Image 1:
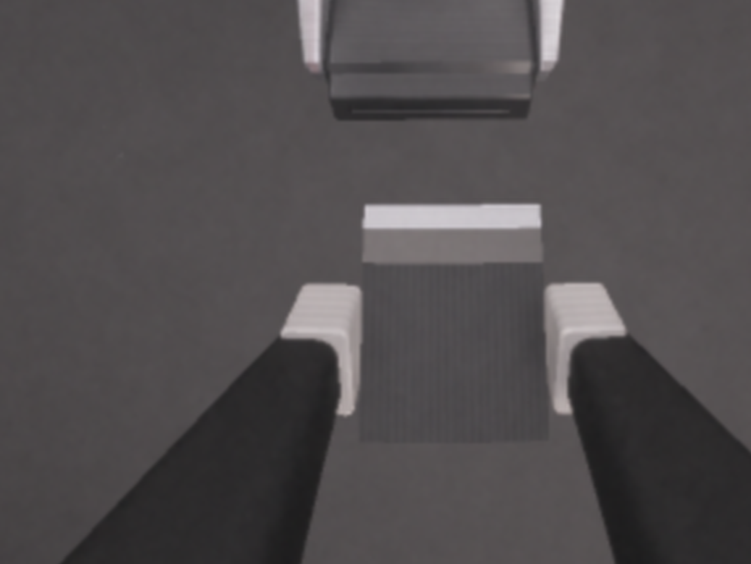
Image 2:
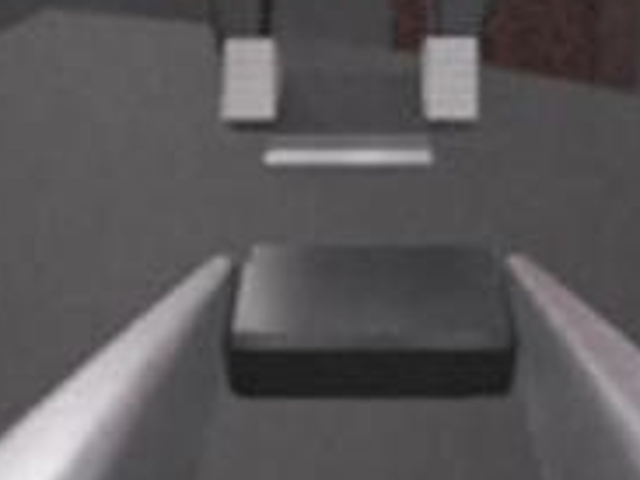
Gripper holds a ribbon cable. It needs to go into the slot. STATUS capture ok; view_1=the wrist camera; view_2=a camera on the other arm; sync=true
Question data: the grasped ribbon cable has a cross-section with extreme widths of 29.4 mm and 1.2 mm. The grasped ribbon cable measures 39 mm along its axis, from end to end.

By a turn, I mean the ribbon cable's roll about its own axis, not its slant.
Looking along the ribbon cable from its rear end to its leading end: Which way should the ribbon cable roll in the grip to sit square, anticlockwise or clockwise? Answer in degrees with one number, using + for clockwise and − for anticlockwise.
0
